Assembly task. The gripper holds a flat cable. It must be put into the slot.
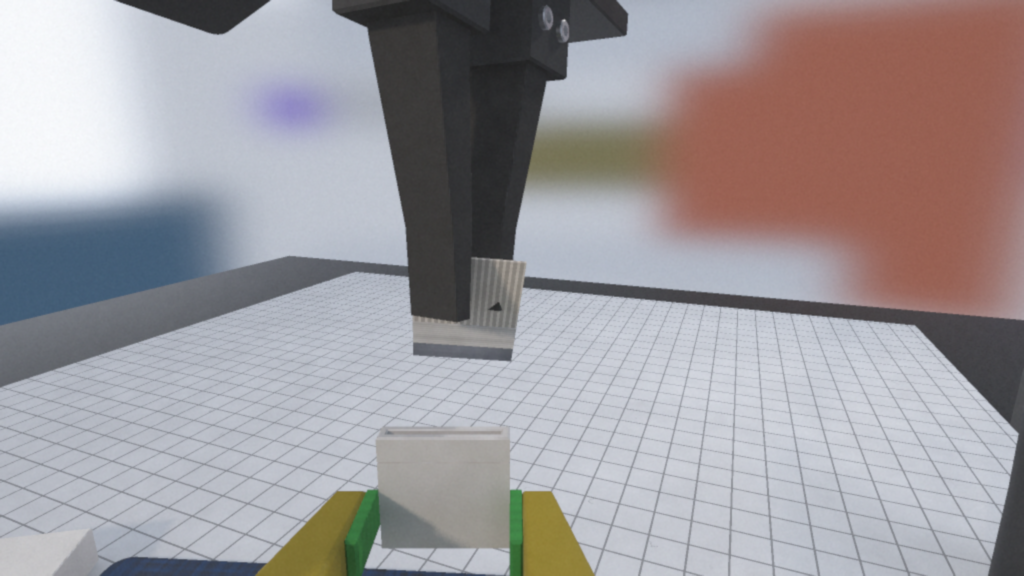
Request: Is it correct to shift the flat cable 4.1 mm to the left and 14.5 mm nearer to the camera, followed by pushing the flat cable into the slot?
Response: Not yet. Swing the flat cable's back end 3.1° to the left and 28.7° further from the camera, pivoting on its leading end. Twist it 2.3° clockwise, as seen from its back end. Then make that move, and guide it straight in.
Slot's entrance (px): (444, 431)
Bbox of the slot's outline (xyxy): [386, 429, 501, 433]
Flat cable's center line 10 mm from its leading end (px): (464, 323)
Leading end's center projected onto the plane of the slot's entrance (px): (463, 399)
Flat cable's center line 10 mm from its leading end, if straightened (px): (461, 312)
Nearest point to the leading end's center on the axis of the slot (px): (442, 383)
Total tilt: 28.9°
